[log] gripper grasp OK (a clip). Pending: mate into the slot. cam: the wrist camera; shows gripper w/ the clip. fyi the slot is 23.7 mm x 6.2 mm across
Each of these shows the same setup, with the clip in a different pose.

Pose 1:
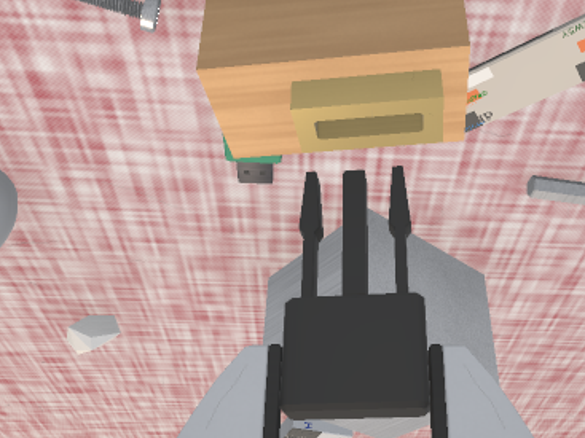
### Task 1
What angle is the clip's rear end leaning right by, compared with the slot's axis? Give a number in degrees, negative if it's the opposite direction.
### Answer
-1
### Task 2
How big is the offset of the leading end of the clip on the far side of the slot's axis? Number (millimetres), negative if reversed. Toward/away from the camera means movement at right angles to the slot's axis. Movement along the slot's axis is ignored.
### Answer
4
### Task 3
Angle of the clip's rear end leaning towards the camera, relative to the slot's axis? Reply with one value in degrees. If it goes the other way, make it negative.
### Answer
-2
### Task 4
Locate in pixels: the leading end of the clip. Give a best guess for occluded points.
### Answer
x=355, y=176
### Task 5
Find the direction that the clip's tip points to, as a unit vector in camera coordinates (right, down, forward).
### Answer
[0.00, -0.89, 0.46]

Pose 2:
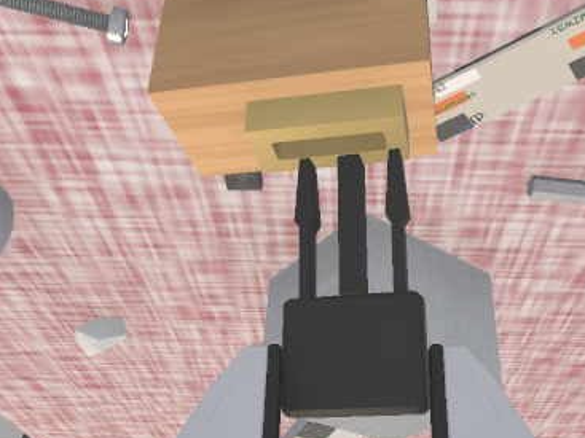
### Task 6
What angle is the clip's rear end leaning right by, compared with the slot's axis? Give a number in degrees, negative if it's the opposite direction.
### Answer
1
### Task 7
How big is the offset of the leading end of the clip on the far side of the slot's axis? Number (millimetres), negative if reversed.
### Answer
1
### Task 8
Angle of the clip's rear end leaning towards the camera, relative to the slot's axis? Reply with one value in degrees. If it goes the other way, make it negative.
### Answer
-10
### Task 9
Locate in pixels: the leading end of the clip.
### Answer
x=351, y=159
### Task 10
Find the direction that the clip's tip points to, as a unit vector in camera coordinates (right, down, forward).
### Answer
[-0.02, -0.96, 0.29]

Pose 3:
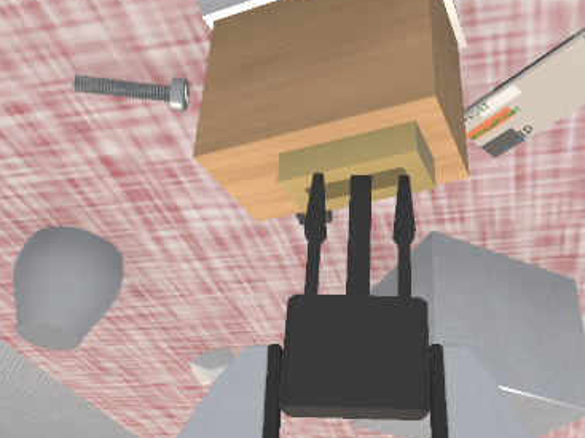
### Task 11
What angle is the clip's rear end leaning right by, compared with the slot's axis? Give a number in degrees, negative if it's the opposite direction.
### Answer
-1
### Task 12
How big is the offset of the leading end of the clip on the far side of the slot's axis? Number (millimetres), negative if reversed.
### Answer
-2
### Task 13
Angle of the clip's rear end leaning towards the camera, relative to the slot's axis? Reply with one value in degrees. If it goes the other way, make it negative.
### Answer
2
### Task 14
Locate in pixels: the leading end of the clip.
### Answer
x=361, y=181
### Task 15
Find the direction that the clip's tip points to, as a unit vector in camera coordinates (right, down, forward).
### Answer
[0.03, -0.86, 0.50]

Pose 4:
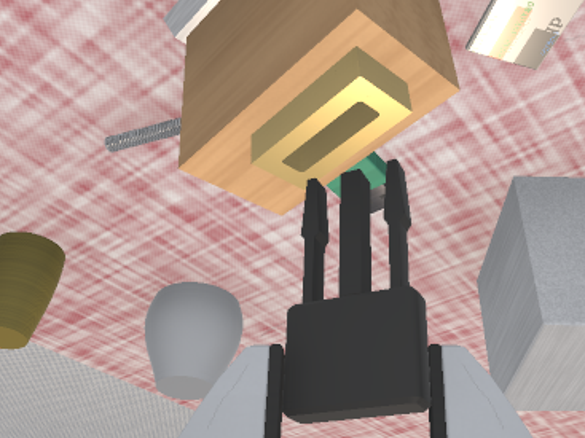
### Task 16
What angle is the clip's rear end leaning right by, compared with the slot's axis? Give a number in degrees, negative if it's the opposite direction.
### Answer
-5
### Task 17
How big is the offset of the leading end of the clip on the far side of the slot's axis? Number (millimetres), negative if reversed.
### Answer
11
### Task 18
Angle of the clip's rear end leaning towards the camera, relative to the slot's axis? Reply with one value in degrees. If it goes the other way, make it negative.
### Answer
-4
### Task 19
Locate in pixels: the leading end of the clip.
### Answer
x=355, y=176
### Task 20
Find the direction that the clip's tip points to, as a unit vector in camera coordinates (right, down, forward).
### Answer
[0.00, -0.89, 0.46]
